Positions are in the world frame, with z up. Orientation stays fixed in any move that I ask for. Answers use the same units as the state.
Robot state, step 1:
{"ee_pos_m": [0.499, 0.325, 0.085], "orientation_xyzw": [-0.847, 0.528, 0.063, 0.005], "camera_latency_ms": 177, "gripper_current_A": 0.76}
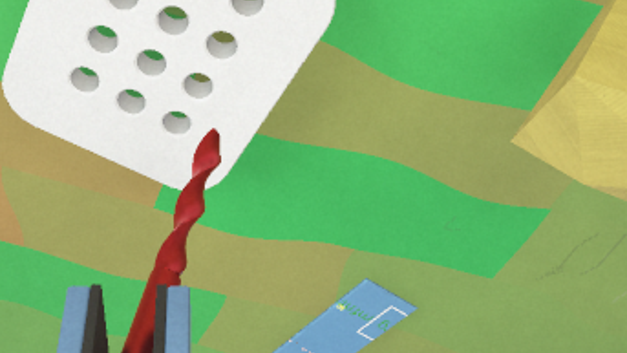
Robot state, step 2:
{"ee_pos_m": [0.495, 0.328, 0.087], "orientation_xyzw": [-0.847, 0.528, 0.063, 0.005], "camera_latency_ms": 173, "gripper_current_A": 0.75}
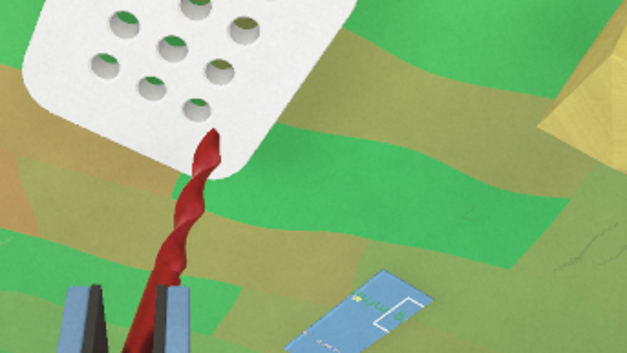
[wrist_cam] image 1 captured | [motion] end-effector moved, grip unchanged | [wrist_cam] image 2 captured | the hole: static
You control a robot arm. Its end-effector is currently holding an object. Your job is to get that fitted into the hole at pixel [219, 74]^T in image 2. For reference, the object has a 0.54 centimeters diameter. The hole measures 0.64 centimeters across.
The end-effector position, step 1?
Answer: [0.499, 0.325, 0.085]

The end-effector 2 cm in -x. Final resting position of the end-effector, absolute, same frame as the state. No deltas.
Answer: [0.475, 0.328, 0.087]
